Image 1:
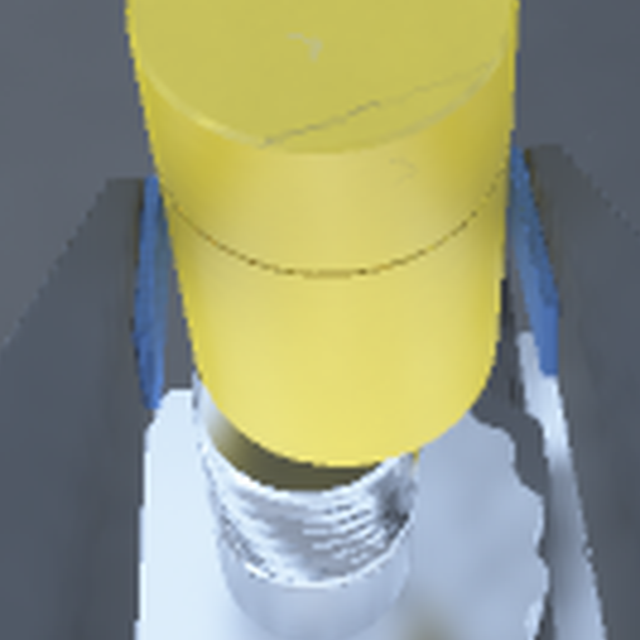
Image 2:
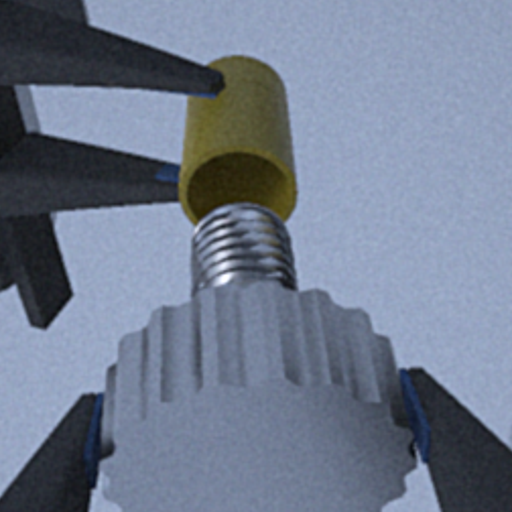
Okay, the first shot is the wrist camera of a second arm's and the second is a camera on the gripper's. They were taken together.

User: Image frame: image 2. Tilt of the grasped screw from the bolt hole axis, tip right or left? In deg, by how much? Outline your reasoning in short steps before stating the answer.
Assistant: Tip at [240, 241]
30 mm back along its center line: [252, 389]
If it were straight, that would be at [241, 387]
The difference has a component of 10.9 px right
At about 7.68 px/mm, that's 10.9 / 7.68 = 1.4 mm
Its back end leans asin(1.4 / 30) = 3° that way, so its tip points left
So: Left, 3 deg
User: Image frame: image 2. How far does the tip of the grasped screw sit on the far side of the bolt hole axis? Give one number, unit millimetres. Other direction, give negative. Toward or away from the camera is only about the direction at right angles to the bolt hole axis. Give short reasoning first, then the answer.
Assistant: Image 2: tip at [240, 241], bolt hole at [238, 195]
Image 1: tip at [306, 394], bolt hole at [344, 329]
Let g be the gap along the axis, d the offset away from image 2's camera, and s the offset to the right in image 2
s ≈ 0.2 mm
In image 2 it looks 7.2 mm out along the axis: 0.58 g + 0.81 d = 7.2
In image 1 it looks -2.9 mm across the axis (right is positive): -1.0 d - 0.08 s = -2.9
Solving: g = 8.4 mm, d = 2.9 mm
So: 2.9
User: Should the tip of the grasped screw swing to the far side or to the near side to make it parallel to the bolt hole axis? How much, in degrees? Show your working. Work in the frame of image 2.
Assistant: Tip at [240, 241]
30 mm back along its center line: [252, 389]
If it were straight, that would be at [241, 387]
The difference has a component of 3.0 px to the far side
At about 4.99 px/mm, that's 3.0 / 4.99 = 0.6 mm
Its back end leans asin(0.6 / 30) = 1° that way, so its tip points to the near side
So: Far side, 1 deg
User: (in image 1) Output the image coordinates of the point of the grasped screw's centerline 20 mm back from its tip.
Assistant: [312, 506]
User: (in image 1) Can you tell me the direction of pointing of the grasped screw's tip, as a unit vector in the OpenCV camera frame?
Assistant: [-0.06, -0.50, -0.86]
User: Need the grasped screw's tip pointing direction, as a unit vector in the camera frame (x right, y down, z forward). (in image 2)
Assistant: [-0.04, -0.77, 0.63]
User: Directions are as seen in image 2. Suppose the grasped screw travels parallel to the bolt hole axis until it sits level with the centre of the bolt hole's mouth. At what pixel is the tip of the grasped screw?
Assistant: [239, 209]
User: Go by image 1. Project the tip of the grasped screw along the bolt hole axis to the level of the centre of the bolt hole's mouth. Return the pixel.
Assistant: [299, 332]
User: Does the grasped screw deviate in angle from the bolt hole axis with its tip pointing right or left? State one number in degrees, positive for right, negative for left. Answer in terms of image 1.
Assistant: 1
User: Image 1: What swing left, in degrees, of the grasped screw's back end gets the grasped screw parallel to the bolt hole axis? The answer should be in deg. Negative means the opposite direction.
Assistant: -1
